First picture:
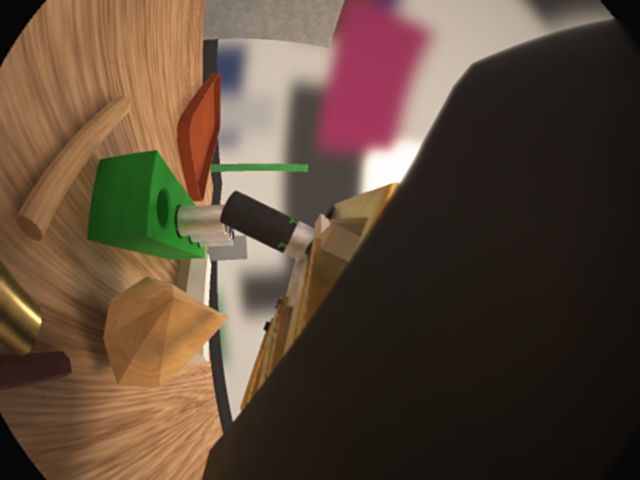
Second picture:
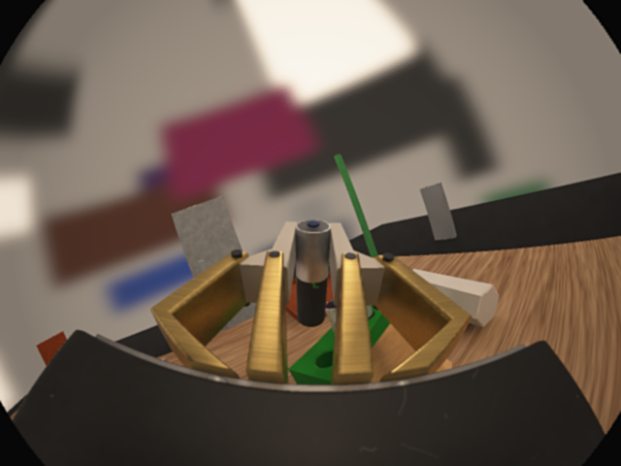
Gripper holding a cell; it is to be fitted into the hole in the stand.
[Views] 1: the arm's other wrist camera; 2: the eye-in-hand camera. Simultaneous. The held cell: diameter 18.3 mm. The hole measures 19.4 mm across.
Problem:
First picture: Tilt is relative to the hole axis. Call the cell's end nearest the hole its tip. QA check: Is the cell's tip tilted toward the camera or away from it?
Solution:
The tip is tilted 11° away from the camera.
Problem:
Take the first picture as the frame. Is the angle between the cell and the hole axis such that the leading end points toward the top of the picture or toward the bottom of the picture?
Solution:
Up
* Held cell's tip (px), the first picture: [228, 206]
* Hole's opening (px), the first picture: [164, 208]
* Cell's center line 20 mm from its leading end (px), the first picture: [262, 223]
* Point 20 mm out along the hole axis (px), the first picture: [199, 206]
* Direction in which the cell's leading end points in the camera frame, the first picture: [-0.88, -0.43, -0.18]
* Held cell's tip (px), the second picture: [311, 317]
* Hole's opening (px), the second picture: [327, 357]
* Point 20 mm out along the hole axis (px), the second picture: [317, 336]
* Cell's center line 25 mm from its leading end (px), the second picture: [311, 288]
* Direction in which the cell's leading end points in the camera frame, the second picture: [-0.02, 0.92, 0.39]
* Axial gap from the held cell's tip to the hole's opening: 35 mm
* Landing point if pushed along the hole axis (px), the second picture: [328, 357]
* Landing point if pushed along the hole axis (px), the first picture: [165, 209]
